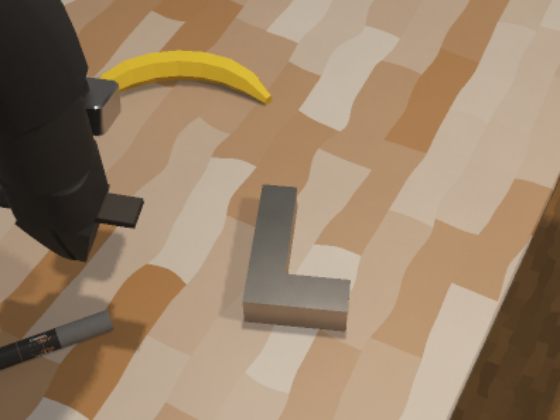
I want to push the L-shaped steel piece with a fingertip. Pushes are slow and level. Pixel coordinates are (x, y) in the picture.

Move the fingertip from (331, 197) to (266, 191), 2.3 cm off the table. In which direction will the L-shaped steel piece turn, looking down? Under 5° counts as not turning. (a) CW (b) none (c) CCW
c
